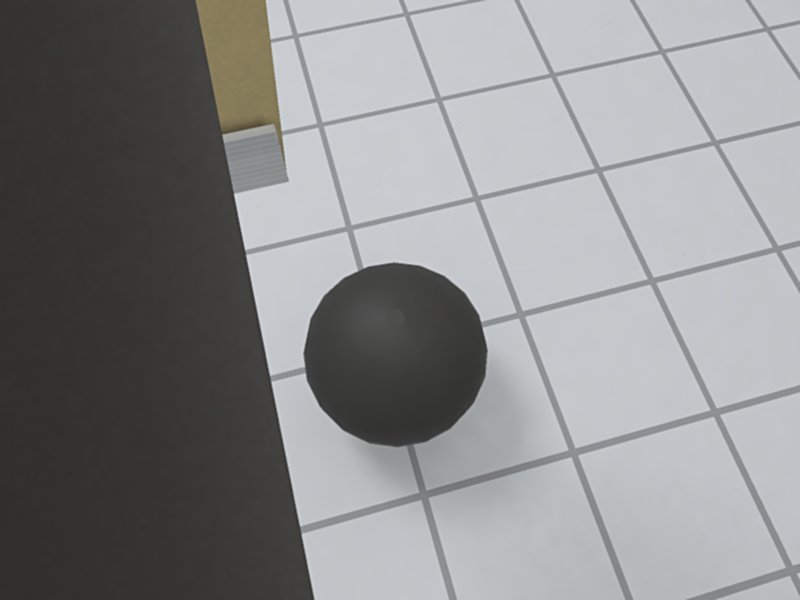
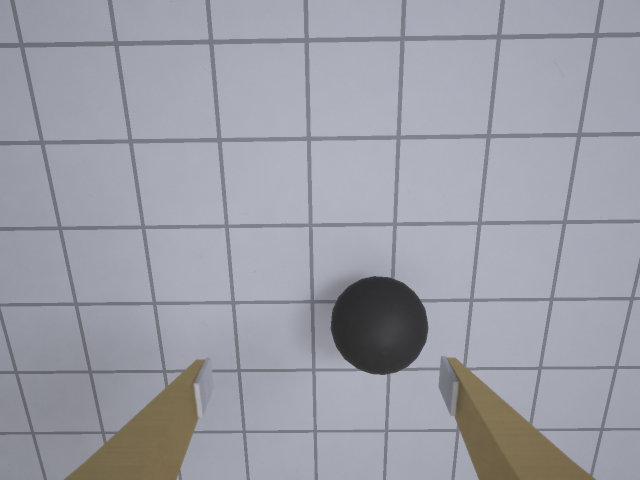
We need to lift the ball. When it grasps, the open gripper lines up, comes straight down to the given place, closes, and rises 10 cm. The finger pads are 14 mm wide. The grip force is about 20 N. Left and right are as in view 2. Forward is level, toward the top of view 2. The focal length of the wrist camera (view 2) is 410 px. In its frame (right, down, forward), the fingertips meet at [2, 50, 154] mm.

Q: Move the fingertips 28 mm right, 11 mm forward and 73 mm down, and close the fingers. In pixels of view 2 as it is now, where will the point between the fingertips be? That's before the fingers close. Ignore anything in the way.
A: [377, 271]

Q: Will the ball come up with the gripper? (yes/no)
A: no
